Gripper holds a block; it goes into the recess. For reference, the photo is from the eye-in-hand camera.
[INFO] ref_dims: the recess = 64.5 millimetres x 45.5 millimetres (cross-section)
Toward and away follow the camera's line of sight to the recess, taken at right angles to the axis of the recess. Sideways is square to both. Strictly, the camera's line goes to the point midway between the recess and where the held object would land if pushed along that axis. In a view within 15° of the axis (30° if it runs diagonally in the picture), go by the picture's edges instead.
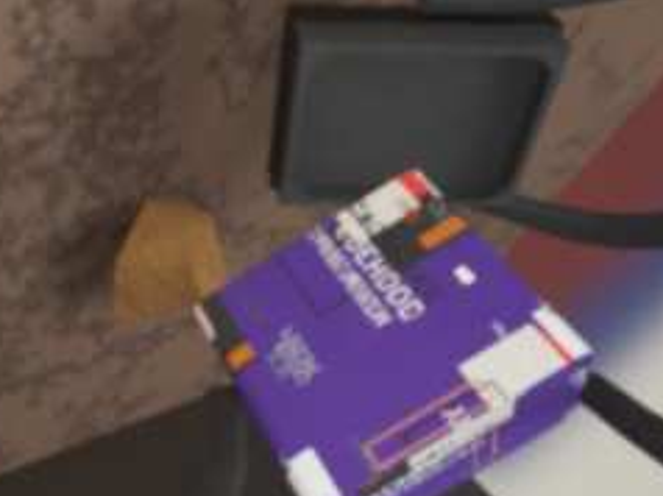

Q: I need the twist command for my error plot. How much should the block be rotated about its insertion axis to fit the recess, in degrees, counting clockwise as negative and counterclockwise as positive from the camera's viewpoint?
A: -25°
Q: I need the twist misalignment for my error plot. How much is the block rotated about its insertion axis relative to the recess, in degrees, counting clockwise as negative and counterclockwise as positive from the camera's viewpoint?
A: 25°
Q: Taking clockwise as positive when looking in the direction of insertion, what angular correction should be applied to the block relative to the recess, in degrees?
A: 25°
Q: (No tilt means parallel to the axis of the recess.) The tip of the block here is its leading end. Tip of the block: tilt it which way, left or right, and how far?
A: 18° to the right
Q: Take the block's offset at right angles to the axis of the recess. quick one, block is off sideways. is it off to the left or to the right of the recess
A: to the left
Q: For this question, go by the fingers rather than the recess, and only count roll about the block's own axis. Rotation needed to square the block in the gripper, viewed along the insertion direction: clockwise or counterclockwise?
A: Clockwise
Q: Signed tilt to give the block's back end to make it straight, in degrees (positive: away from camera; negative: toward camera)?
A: -19°
